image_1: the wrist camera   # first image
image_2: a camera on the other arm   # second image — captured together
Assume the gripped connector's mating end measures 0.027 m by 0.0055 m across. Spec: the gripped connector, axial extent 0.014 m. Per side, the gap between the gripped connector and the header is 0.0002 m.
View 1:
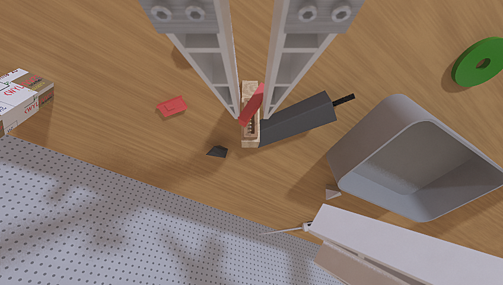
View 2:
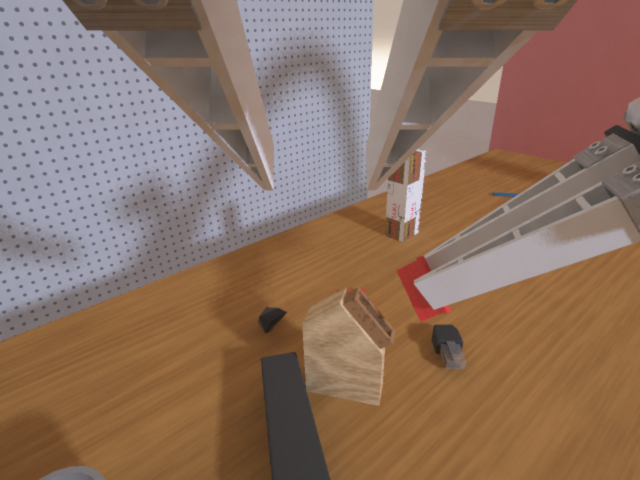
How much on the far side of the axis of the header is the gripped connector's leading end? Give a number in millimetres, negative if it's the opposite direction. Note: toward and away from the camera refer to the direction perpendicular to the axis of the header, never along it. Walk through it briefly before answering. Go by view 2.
View 2: leading end at [410, 295], header at [375, 315]
View 1: leading end at [252, 109], header at [250, 117]
Let g be the gap along the axis, d the offset away from view 2's camera, and s the offset downward in view 2
s ≈ -1.7 mm
In view 2 it looks 19.3 mm out along the axis: 0.89 g + 0.46 d = 19.3
In view 1 it looks 0.4 mm across the axis (right is positive): -0.92 d + 0.4 s = 0.4
Solving: g = 22.3 mm, d = -1.2 mm
Answer: -1.2

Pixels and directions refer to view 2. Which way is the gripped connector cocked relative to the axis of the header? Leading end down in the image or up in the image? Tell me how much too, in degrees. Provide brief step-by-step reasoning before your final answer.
Leading end at [410, 295]
10 mm back along its center line: [427, 287]
If it were straight, that would be at [427, 286]
The difference has a component of 0.3 px down in the image
At about 2.16 px/mm, that's 0.3 / 2.16 = 0.1 mm
Its tail end leans asin(0.1 / 10) = 1° that way, so its leading end points up in the image
Answer: Up, 1°

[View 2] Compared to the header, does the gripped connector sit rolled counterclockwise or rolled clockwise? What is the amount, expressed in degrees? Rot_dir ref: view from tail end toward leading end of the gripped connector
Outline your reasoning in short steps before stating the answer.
Across its leading end, its midline runs from [398, 270] to [422, 321]
Matched to the header, that would run from [393, 274] to [425, 314]
So it's rolled about 32° clockwise
Answer: Clockwise, 32°

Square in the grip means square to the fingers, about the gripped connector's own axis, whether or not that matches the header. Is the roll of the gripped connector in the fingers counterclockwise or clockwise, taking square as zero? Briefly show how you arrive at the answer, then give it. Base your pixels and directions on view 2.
Across its leading end, its midline runs from [398, 270] to [422, 321]
Square in the fingers, that would run from [393, 274] to [425, 314]
So it's rolled about 32° clockwise
Answer: Clockwise
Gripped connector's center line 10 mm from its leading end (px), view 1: [253, 104]
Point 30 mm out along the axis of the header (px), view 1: [252, 102]
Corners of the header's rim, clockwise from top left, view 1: [247, 100], [254, 101], [254, 134], [247, 133]
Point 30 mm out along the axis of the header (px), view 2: [426, 291]
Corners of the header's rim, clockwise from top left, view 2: [360, 292], [391, 330], [390, 337], [358, 299]
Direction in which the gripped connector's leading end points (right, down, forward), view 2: [-0.73, 0.46, 0.51]
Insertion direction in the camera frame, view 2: [-0.74, 0.47, 0.48]
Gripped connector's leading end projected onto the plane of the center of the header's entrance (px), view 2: [373, 312]
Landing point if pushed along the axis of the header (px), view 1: [251, 119]
